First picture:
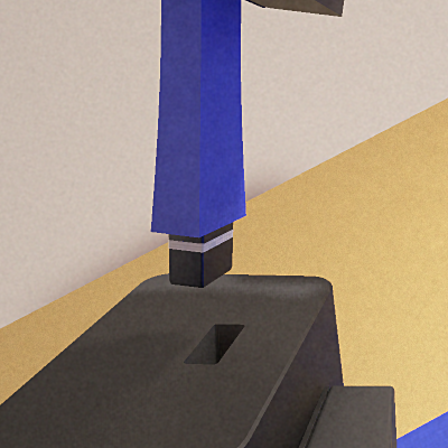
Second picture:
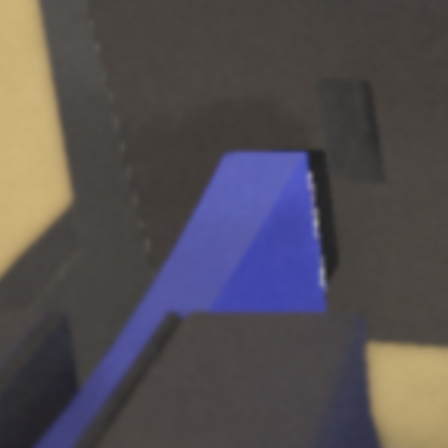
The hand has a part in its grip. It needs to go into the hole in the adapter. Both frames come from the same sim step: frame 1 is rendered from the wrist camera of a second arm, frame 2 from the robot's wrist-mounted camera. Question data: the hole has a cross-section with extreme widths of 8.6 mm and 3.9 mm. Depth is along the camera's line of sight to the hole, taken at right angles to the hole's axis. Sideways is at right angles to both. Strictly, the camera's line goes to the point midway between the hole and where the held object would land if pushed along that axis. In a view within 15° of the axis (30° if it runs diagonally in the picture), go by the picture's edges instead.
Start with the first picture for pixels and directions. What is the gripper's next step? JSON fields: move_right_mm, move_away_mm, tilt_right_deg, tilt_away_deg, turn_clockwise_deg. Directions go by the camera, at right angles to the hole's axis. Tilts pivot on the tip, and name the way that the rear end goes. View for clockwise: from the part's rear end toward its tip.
{"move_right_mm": -0.1, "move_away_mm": 0.0, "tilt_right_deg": -11, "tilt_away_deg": -7, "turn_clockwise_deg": 2}
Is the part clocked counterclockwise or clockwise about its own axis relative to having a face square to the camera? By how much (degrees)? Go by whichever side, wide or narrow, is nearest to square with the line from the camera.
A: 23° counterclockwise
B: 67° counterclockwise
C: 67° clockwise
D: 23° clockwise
D
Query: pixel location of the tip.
(202, 276)
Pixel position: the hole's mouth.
(215, 343)
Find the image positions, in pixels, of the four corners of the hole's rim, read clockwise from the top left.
(214, 323), (246, 324), (216, 364), (182, 363)
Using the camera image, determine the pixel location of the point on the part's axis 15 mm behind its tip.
(203, 136)
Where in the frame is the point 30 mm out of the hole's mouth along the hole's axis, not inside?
(156, 71)
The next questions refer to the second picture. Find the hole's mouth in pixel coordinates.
(350, 131)
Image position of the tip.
(306, 206)
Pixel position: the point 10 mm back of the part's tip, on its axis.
(259, 281)
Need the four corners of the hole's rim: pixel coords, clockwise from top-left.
(313, 76), (370, 80), (386, 183), (332, 180)
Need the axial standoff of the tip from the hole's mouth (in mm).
8.5
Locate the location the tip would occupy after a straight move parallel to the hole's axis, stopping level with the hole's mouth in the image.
(352, 130)
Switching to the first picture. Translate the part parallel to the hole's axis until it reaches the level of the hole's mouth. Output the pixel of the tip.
(216, 342)
